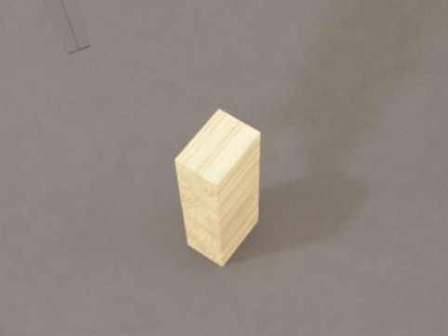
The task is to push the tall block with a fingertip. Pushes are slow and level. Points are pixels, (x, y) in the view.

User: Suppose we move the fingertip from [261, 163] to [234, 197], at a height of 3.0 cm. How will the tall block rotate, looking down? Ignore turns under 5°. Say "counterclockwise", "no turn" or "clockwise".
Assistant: no turn

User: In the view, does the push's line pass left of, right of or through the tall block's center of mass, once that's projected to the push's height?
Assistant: Through it

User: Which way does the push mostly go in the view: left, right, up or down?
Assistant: down
